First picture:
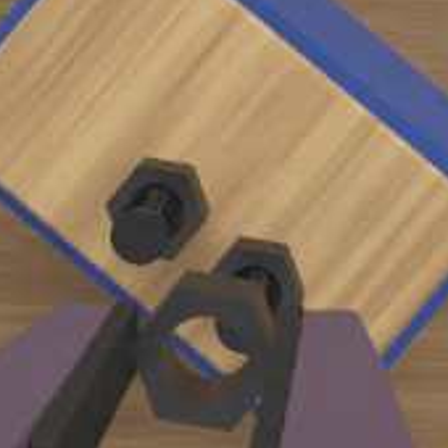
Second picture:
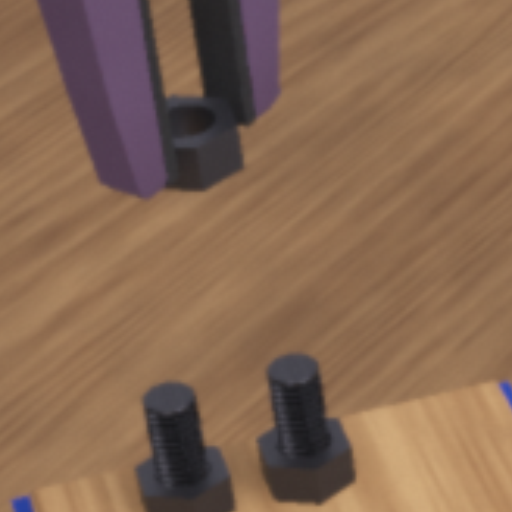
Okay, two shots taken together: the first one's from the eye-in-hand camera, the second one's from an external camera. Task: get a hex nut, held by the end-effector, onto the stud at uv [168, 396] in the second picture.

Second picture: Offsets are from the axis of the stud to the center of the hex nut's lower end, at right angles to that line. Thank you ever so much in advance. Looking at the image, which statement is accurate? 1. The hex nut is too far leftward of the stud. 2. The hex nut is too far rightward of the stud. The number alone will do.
2
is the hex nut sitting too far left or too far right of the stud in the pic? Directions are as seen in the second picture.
too far right
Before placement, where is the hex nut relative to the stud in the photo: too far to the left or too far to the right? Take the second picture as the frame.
It's too far to the right.
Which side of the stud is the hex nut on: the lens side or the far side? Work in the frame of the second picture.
the lens side
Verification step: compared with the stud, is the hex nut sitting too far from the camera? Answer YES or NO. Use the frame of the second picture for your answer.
NO
